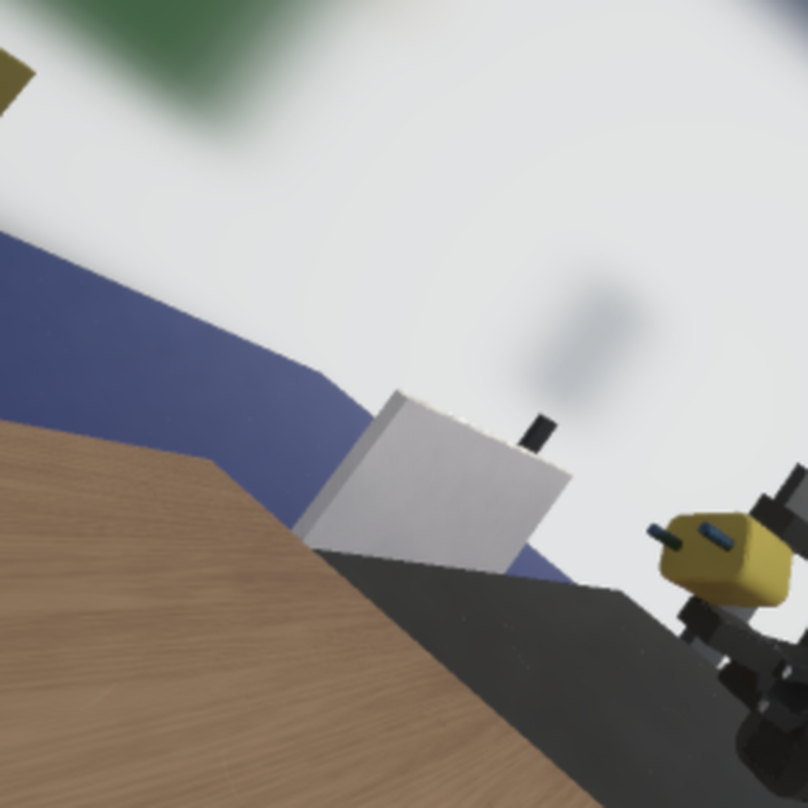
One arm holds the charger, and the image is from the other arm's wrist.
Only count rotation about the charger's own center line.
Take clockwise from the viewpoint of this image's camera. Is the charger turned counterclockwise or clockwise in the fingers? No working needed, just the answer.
Counterclockwise

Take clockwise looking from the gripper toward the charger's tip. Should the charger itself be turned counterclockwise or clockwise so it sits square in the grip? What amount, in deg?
31.6° counterclockwise

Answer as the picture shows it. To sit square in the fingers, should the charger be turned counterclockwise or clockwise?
Clockwise
